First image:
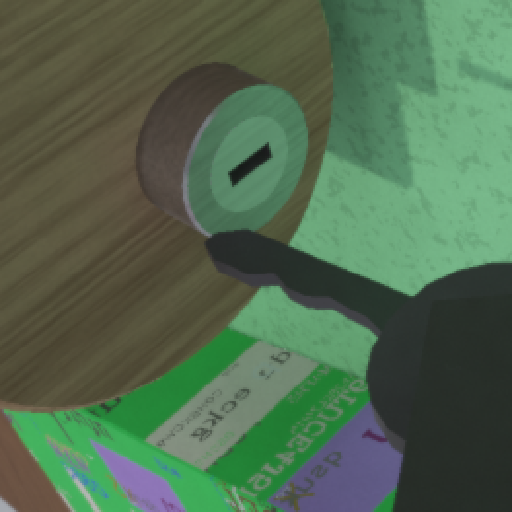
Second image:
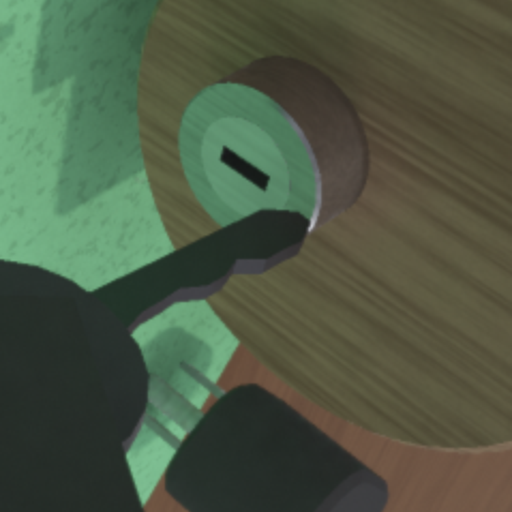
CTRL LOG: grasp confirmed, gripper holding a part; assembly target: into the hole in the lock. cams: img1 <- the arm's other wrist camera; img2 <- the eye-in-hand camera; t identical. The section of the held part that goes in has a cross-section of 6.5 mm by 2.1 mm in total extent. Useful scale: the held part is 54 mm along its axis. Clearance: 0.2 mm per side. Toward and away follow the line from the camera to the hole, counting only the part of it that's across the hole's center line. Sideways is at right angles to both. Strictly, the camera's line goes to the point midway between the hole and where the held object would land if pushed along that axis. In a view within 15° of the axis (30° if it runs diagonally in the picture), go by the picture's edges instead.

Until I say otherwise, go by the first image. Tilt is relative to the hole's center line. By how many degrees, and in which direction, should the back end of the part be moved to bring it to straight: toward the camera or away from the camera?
3°, toward the camera

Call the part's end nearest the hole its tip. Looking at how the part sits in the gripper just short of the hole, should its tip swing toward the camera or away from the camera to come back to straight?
Its tip should swing 3° away from the camera.

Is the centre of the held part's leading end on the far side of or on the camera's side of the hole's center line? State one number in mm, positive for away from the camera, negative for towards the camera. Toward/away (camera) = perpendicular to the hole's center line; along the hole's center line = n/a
-4.1

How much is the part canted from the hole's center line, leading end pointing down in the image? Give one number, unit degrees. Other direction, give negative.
5

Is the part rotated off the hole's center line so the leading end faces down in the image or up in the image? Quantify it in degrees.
5° down

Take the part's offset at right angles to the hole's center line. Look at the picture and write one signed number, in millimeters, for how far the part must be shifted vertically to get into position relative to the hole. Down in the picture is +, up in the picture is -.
-10.6 mm

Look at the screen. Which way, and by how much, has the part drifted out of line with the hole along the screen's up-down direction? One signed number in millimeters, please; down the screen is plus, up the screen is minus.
+10.6 mm
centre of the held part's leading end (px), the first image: (211, 244)
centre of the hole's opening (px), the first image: (250, 164)
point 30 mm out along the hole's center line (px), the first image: (434, 257)
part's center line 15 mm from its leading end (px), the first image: (310, 285)
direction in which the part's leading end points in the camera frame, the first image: [-0.84, -0.31, 0.45]
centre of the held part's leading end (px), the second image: (302, 223)
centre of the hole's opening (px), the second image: (244, 168)
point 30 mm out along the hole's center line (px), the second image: (55, 281)
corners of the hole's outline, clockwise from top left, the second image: (223, 144), (270, 176), (265, 192), (219, 160)
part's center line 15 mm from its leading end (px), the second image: (198, 275)
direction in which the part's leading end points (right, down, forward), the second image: [0.83, -0.35, 0.44]
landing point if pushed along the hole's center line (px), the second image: (328, 206)
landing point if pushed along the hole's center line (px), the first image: (187, 230)
